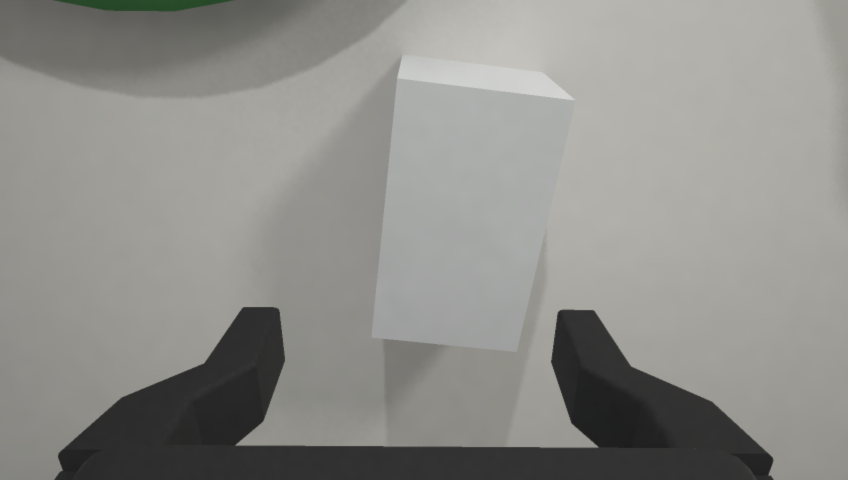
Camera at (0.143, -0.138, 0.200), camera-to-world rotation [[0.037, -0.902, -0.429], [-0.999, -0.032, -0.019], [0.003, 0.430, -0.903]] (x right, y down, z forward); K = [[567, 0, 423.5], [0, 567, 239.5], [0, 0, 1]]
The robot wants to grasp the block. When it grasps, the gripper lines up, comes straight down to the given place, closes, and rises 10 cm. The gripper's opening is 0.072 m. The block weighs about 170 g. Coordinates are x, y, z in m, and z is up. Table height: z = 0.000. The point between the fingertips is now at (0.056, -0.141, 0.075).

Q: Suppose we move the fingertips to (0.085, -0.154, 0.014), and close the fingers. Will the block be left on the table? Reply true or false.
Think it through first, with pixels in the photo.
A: Open fingertips: (355, 160) and (566, 162)
Their height above the table: 0.014 m
Way in: clear.
The fingers overlap it by 0.033 m from their tips.
Width at the pads: 0.049 m
Once gripped, the pads press on it about 5° from head-on.
Weight: about 170 g
Center of mass: (459, 201), 0.011 m horizontally from the middle of where it's gripped
The pads can hold that.
Answer: false

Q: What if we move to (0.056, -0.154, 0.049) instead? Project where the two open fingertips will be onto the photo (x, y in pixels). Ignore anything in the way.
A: (345, 286) and (579, 288)

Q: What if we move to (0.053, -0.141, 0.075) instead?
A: (283, 343) and (552, 345)

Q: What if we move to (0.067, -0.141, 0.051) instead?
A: (298, 254) and (542, 256)

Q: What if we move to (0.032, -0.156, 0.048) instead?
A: (354, 349) and (574, 351)
